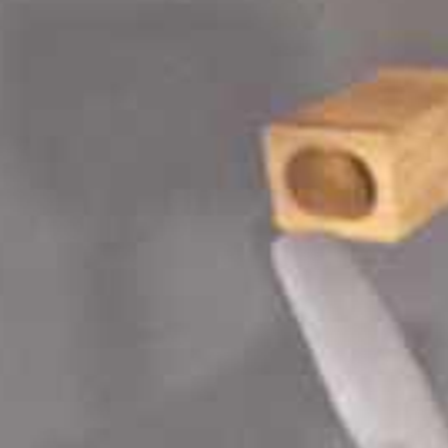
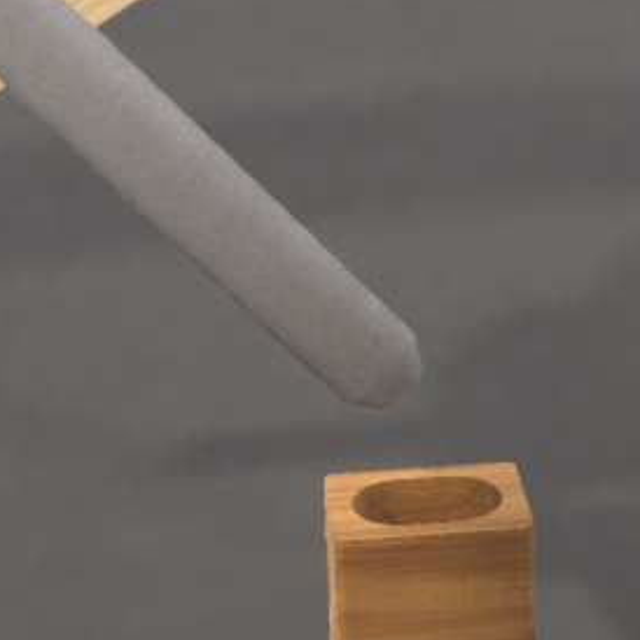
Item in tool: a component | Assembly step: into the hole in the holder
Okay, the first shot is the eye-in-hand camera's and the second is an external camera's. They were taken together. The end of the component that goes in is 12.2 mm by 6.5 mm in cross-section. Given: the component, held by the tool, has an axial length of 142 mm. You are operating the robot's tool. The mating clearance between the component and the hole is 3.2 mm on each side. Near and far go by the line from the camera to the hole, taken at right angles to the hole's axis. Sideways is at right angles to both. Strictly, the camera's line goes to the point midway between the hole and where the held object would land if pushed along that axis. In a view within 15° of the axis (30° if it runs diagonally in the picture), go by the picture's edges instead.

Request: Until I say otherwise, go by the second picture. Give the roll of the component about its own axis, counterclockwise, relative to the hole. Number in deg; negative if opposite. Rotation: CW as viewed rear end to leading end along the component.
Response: -5.3
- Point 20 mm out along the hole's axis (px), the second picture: (423, 350)
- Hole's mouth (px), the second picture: (427, 500)
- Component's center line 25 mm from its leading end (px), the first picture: (335, 300)
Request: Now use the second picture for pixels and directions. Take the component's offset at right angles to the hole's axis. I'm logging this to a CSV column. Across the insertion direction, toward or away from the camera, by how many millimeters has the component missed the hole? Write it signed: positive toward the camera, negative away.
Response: -5.1
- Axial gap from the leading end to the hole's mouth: 12.8 mm
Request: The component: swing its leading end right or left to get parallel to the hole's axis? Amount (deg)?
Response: 41.7 degrees left
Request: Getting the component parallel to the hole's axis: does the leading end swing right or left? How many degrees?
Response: 41.7 degrees left
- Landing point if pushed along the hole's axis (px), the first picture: (346, 215)
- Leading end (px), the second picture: (400, 388)
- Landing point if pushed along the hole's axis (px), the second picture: (403, 482)
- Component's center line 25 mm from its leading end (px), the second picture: (257, 252)
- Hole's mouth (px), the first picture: (330, 184)
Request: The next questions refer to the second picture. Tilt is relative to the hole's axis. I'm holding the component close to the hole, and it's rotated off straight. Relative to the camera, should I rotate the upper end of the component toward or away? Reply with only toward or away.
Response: away
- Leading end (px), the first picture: (306, 242)
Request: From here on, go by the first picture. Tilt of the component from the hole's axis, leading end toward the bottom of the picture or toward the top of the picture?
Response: Up
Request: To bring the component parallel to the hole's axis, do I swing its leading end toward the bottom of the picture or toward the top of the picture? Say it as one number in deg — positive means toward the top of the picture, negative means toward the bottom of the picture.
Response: -21.1
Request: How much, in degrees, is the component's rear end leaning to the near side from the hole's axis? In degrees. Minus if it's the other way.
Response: 36.9
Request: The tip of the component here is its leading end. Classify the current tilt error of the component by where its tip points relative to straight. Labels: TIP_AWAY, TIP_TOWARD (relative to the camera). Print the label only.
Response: TIP_AWAY
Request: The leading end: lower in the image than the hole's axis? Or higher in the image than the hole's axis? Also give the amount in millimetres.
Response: 5.8 mm lower
